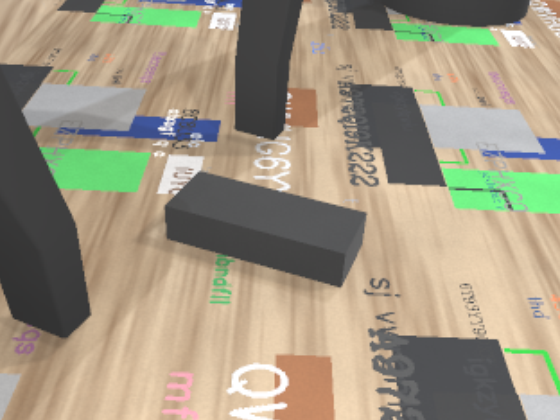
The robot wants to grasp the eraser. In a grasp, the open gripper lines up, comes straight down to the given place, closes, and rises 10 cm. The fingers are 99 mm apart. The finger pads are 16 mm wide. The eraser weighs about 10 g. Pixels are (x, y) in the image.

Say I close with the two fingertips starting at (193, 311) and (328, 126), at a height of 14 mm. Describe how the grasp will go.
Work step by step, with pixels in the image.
Way in: clear.
Between the pads: nothing. They close 3 mm short of it.
Answer: The fingers miss it, and close on air.
